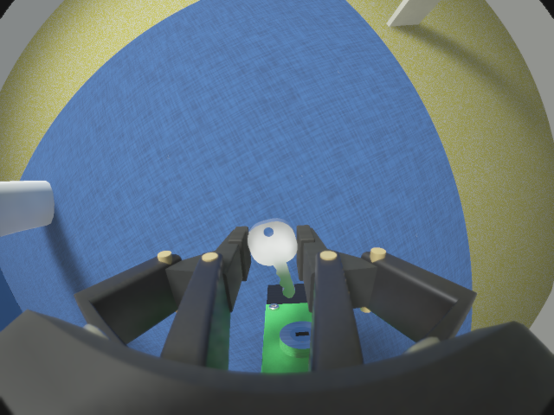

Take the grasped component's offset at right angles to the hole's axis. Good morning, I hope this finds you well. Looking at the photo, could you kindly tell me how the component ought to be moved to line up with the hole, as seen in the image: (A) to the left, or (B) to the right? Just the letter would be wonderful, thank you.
B
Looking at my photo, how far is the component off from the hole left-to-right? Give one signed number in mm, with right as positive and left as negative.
-6 mm
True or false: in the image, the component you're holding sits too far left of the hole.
True
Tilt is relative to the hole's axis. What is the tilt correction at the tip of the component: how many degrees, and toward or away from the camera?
13° toward the camera
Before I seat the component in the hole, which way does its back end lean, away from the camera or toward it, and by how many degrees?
Toward the camera, by 13 degrees.
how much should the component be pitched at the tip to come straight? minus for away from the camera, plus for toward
+13°
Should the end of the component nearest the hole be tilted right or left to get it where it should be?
left
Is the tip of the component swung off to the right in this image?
Yes.
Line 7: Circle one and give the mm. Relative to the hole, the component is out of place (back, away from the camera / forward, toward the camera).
Back, away from the camera, 4 mm
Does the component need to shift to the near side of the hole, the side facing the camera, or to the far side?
near
